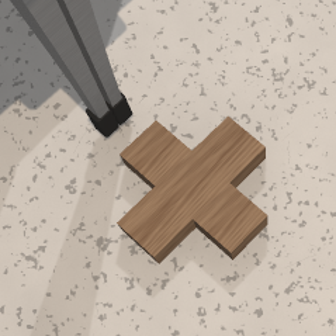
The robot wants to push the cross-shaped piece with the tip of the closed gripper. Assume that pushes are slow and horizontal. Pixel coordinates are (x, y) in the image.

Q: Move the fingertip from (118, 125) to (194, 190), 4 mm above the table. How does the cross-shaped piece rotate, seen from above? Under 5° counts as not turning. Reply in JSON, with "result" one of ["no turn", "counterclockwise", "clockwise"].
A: {"result": "no turn"}
